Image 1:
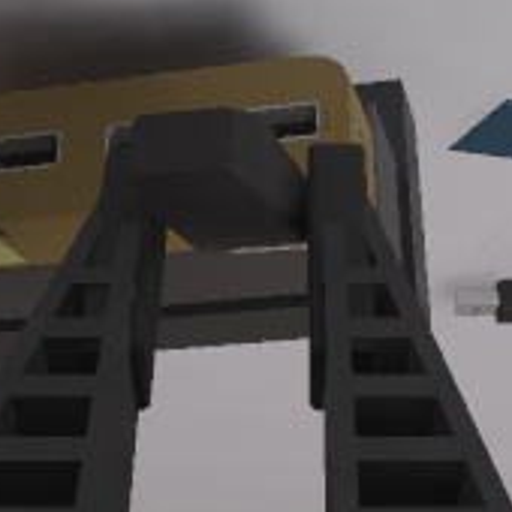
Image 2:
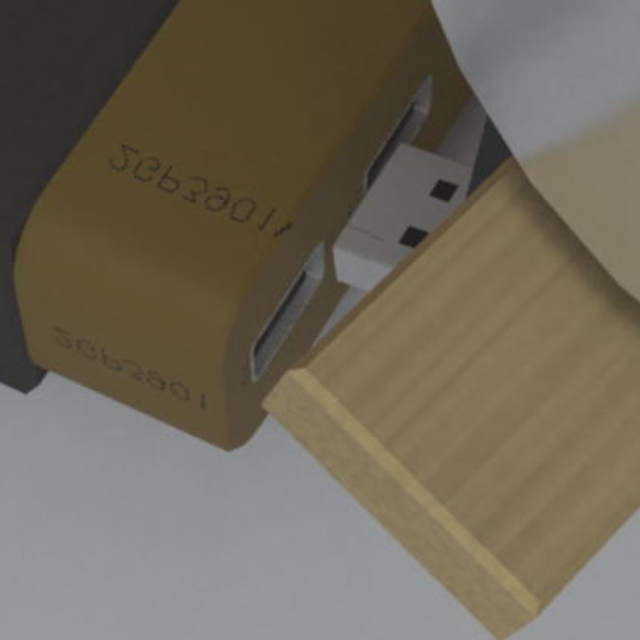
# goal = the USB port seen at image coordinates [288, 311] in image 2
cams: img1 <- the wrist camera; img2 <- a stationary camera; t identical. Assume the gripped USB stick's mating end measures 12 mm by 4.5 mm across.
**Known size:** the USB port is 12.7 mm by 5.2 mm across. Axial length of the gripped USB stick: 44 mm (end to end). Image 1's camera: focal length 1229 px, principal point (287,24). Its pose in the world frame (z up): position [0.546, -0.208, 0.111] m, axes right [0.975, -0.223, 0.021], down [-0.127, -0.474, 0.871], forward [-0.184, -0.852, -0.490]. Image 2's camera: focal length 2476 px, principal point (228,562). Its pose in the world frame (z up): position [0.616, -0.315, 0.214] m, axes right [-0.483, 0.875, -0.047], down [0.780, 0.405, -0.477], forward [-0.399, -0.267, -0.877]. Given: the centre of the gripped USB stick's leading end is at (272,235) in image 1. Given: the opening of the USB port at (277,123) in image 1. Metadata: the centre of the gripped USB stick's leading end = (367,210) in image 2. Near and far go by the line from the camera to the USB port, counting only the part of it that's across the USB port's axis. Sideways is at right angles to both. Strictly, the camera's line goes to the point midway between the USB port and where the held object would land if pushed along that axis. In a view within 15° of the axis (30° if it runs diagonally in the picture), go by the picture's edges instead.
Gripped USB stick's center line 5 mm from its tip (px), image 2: (422,229)
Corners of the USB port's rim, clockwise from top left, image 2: (321,242), (322,276), (254,380), (252,348)
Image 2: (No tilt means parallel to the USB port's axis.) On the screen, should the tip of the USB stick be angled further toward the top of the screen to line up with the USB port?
Yes
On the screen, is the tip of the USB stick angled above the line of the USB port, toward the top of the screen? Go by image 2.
No
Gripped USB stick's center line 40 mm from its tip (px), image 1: (191,151)
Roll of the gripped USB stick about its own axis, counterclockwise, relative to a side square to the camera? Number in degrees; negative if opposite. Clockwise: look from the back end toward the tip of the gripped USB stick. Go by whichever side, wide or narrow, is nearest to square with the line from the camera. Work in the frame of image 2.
-35.7
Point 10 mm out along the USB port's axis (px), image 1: (262,96)
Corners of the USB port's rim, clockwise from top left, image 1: (237,112), (316,103), (317,134), (237,143)
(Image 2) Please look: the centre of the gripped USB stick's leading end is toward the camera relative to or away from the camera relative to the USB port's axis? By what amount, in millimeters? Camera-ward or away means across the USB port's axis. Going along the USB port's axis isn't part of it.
Toward, 18.6 mm
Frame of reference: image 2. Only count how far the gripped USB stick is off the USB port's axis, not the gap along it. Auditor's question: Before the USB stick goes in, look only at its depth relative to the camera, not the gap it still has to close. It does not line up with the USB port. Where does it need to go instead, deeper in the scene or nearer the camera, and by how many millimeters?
Deeper in the scene, 18.6 mm
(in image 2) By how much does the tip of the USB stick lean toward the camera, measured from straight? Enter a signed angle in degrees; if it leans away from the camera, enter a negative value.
-4.5°
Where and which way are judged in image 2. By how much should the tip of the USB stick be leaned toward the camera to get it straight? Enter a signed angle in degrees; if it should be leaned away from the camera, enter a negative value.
4.5°
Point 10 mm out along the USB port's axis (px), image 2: (387,354)
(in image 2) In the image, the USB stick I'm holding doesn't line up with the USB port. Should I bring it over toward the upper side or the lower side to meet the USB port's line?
lower
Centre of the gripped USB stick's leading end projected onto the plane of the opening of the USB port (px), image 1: (285,253)
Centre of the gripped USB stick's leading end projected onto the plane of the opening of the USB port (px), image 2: (275,172)
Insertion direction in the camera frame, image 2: [-0.87, -0.41, 0.27]
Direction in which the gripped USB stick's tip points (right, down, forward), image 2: [-0.86, -0.36, 0.35]
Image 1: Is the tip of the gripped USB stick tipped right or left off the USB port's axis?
Right
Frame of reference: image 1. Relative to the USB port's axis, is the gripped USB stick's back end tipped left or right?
Left
